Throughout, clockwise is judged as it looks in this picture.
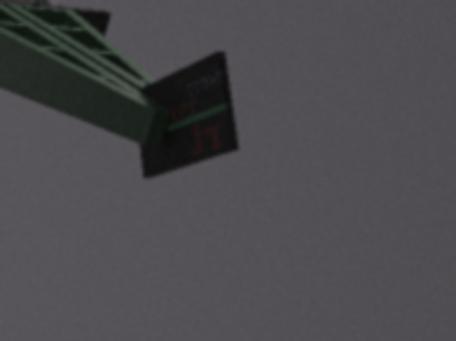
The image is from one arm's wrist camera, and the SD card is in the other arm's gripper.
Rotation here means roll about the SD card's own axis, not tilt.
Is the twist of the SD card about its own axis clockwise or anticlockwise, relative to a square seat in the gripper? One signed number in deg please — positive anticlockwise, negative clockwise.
+2.6
